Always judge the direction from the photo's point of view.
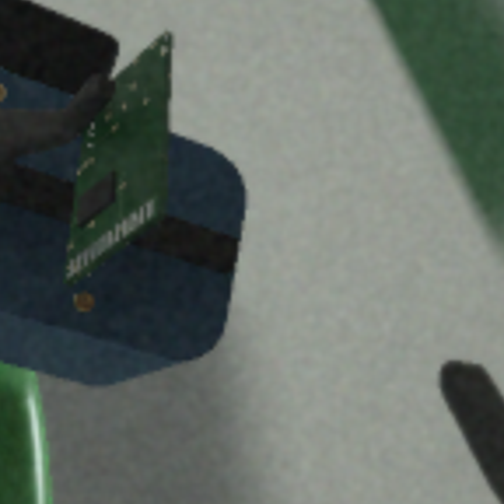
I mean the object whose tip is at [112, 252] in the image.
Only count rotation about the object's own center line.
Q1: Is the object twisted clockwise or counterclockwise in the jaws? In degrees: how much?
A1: 16° clockwise
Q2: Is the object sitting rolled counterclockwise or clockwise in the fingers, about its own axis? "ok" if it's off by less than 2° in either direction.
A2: clockwise
